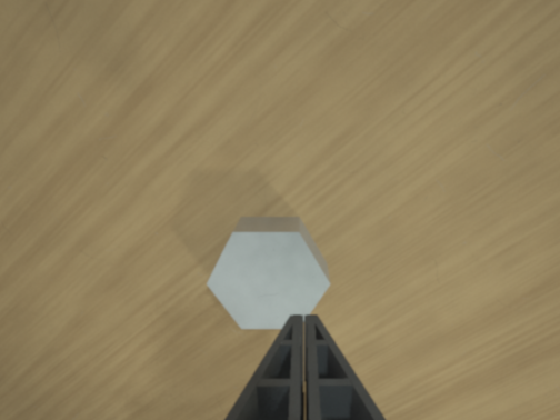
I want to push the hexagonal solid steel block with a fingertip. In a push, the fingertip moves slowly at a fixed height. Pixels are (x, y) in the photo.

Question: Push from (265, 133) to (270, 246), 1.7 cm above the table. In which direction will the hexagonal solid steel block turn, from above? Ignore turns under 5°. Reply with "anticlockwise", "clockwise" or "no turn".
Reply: no turn
